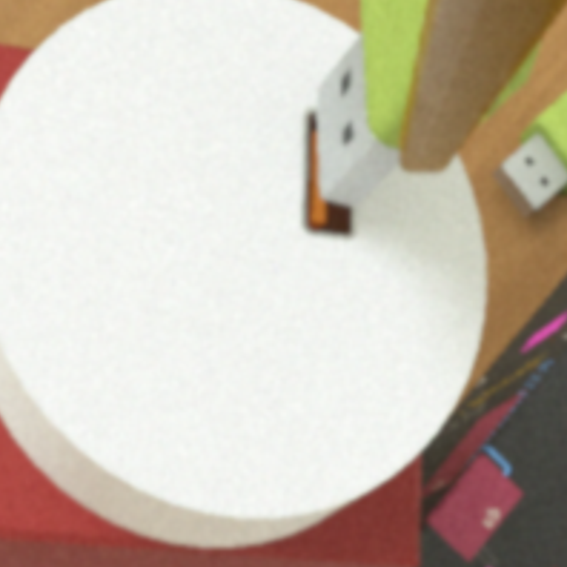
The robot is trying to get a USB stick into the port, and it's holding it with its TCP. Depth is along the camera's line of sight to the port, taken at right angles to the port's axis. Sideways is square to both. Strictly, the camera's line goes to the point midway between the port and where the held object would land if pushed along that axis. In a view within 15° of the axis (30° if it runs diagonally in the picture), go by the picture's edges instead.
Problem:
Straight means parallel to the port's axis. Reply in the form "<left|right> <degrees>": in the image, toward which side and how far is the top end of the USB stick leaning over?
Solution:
right 6
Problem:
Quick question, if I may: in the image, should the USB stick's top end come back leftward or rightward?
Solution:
It should come back 6° leftward.
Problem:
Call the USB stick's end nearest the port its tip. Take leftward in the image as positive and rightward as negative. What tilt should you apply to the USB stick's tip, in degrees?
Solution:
-6°
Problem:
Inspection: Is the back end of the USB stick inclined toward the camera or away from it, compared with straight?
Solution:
The back end is inclined 9° away from the camera.
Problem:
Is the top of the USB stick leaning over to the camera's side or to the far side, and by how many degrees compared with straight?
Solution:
To the far side, 9 degrees.
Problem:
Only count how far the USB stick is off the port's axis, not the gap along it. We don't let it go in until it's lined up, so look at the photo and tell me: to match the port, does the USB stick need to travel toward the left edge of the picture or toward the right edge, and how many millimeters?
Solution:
Toward the right edge, 1.0 mm
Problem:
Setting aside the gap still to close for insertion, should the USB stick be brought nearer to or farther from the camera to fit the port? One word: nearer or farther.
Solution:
nearer
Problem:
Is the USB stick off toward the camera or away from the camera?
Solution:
away from the camera
